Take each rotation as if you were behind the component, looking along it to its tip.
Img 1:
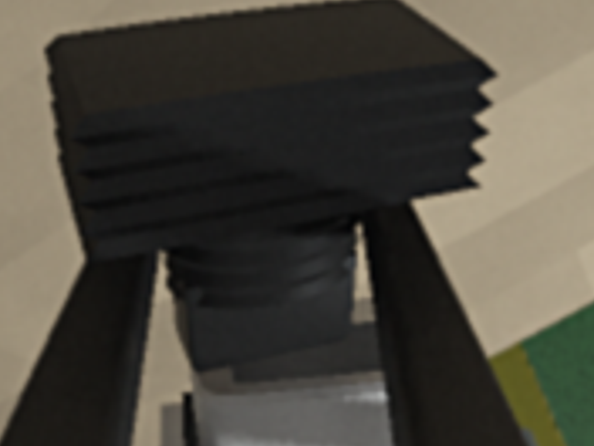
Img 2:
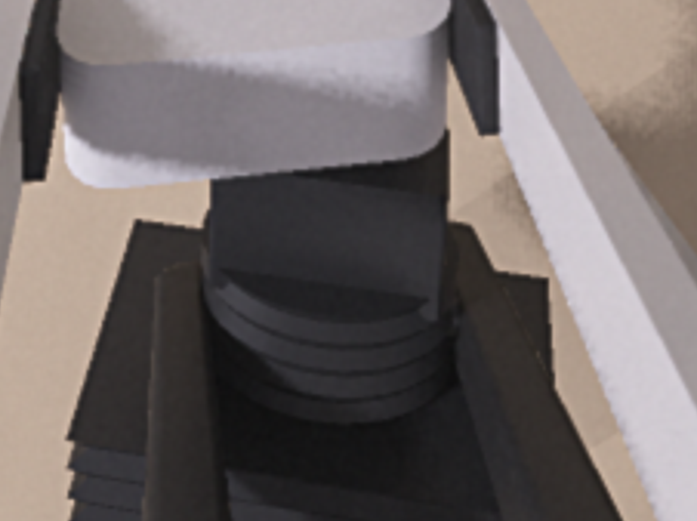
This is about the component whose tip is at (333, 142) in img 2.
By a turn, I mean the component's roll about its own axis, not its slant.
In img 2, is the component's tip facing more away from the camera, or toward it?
toward
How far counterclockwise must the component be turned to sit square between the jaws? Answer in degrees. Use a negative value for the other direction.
-18.8
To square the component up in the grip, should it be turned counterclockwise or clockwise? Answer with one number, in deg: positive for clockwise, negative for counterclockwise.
18.8
